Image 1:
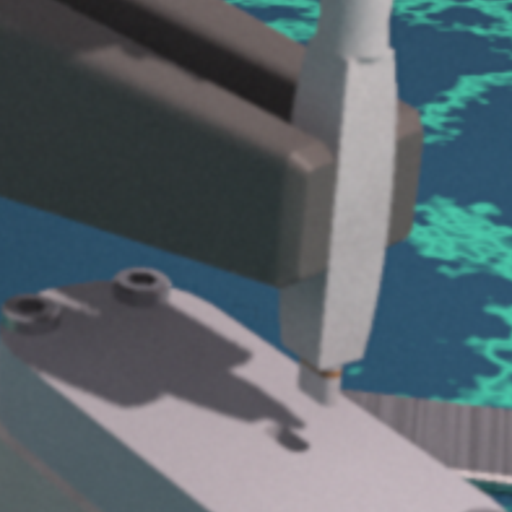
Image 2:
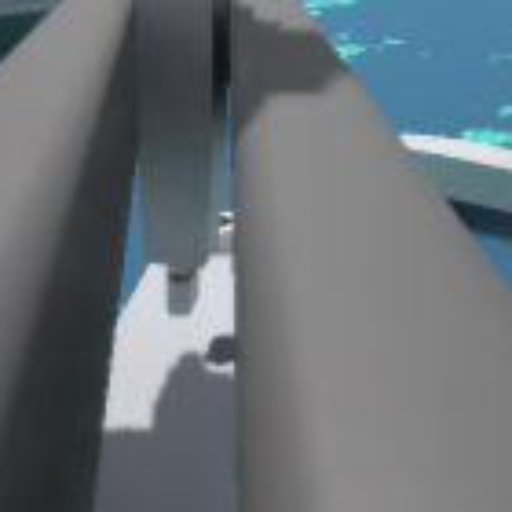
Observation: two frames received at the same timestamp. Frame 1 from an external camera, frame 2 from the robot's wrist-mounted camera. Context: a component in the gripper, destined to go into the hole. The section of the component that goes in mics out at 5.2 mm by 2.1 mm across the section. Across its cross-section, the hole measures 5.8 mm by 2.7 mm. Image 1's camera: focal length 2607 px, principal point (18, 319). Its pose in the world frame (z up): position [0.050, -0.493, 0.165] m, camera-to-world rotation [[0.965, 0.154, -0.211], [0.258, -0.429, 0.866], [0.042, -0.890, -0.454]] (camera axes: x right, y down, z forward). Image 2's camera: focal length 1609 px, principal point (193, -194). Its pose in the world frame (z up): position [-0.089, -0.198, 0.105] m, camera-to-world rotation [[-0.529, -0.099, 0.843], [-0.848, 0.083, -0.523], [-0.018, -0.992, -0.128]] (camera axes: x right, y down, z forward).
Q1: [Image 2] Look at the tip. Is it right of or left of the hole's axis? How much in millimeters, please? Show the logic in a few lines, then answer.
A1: Tip at (182, 304), hole at (222, 349)
Gap along the axis ≈ 3.9 mm
Pushed straight in, it lands at (183, 347)
Its miss has a component of 39.0 px left
Scale that way ≈ 11.38 px/mm
Offset = 39.0 / 11.38 = 3.4 mm
Answer: left, 3.4 mm

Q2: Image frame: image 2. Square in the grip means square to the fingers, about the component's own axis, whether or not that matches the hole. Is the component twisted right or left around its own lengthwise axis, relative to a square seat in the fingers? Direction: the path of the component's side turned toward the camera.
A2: left

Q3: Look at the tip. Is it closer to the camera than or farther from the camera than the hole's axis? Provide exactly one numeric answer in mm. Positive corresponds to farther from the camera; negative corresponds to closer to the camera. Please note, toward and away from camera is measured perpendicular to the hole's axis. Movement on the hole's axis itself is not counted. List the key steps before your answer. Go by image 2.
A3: Image 2: tip at (182, 304), hole at (222, 349)
Image 1: tip at (317, 394), hole at (286, 438)
Let g be the gap along the axis, d the offset away from image 2's camera, and s the offset to the right in image 2
s ≈ -3.4 mm
In image 2 it looks 3.7 mm out along the axis: 0.9 g + 0.44 d + 0.01 s = 3.7
In image 1 it looks 2.6 mm across the axis (right is positive): 0.78 d - 0.63 s = 2.6
Solving: g = 3.9 mm, d = 0.6 mm
Answer: 0.6
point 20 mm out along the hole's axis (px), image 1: (305, 254)
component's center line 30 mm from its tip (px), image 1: (344, 112)
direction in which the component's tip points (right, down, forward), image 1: [-0.03, 0.88, 0.47]
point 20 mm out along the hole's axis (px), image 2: (219, 129)
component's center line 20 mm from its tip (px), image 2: (183, 83)
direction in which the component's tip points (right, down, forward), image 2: [0.00, 0.99, 0.13]
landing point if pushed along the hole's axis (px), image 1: (313, 429)

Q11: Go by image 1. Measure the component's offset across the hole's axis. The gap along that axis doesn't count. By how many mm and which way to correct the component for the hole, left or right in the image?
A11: 2.5 mm left
